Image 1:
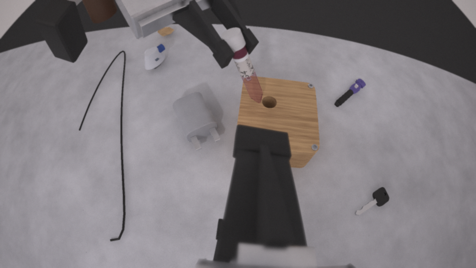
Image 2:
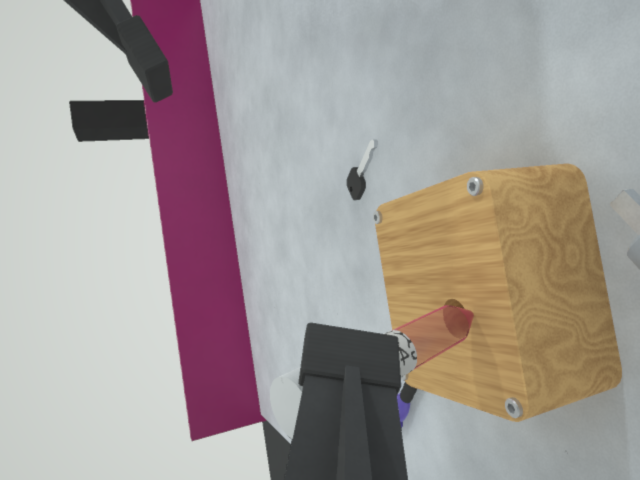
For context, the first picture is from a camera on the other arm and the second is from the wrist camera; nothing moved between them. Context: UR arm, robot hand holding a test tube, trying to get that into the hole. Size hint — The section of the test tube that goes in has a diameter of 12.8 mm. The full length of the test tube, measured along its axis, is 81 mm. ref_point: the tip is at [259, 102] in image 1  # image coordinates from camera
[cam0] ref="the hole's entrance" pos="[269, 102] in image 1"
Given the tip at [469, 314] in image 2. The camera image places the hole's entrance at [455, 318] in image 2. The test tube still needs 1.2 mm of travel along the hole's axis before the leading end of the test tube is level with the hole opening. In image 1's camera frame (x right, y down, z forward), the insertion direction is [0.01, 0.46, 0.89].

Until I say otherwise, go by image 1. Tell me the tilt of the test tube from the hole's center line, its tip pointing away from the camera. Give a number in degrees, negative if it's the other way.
-3
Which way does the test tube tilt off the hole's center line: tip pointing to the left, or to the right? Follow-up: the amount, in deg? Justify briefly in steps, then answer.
Tip at [259, 102]
50 mm back along its center line: [243, 63]
If it were straight, that would be at [264, 66]
The difference has a component of 20.9 px to the left
At about 1.22 px/mm, that's 20.9 / 1.22 = 17.1 mm
Its tail end leans asin(17.1 / 50) = 20° that way, so its tip points to the right
Answer: 20° right
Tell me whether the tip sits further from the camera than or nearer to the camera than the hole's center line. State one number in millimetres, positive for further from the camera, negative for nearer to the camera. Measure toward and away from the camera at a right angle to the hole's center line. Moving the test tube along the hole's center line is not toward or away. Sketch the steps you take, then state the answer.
Image 1: tip at [259, 102], hole at [269, 102]
Image 2: tip at [469, 314], hole at [455, 318]
Let g be the gap along the axis, d the offset away from image 1's camera, and s the offset to the right in image 1
s ≈ -9.9 mm
In image 1 it looks -2.0 mm out along the axis: 0.59 g + 0.81 d + 0.03 s = -2.0
In image 2 it looks -0.3 mm across the axis (down is positive): 0.96 d - 0.27 s = -0.3
Solving: g = 1.4 mm, d = -3.1 mm
Answer: -3.1
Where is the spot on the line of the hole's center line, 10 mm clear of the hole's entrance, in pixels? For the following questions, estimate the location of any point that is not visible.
[270, 96]
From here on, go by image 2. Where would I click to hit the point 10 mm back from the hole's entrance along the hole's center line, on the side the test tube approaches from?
[433, 323]
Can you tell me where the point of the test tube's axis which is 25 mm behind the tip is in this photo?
[428, 336]
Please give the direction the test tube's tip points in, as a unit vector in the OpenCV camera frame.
[0.73, -0.16, 0.67]
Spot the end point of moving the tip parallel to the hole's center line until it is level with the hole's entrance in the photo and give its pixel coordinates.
[472, 313]
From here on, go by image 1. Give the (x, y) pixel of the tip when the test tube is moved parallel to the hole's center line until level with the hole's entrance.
[259, 102]
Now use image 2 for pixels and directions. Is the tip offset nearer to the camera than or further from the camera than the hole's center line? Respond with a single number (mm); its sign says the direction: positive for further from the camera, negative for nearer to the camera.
-10.3
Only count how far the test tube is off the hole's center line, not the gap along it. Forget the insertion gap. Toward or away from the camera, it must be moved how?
Away from the camera
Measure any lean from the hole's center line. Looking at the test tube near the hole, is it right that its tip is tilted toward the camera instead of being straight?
No
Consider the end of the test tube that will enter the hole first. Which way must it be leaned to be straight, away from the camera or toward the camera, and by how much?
Toward the camera, 19°
